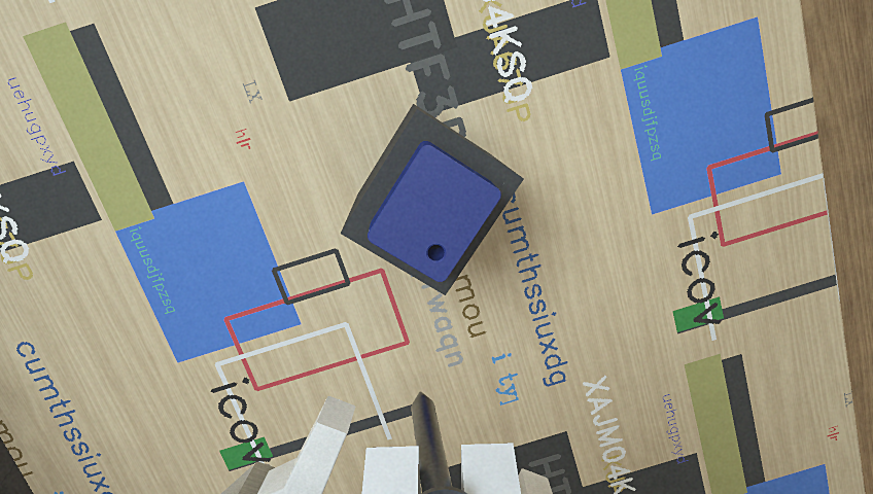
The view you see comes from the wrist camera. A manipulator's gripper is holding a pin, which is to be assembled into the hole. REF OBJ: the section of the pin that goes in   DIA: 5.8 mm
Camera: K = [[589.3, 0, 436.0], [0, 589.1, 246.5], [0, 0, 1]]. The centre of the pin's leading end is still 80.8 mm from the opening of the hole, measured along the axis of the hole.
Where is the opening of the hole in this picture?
[436, 253]
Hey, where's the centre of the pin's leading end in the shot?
[420, 392]
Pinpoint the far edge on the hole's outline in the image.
[437, 261]
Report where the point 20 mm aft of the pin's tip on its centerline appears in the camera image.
[426, 430]
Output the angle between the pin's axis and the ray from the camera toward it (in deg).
24.7
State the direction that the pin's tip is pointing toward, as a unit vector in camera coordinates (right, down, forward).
[-0.10, -0.18, 0.98]
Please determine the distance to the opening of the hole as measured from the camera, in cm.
22.7 cm
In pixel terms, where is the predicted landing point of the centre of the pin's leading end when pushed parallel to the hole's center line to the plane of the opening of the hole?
[414, 290]
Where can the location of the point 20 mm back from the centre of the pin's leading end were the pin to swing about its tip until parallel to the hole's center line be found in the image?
[422, 436]
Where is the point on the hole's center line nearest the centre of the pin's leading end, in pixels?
[453, 338]
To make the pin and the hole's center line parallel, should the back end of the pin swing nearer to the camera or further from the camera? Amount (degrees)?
4.1 deg further
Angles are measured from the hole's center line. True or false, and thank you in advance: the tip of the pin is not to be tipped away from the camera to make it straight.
True
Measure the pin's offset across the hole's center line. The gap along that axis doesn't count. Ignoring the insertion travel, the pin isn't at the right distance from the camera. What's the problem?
It's too far from the camera.
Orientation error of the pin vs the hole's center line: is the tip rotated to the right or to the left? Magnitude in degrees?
3.1 deg left
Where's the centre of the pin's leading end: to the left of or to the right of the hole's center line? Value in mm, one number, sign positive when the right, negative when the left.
-9.9
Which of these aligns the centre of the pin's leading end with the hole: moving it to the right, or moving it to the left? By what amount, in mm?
9.9 mm right
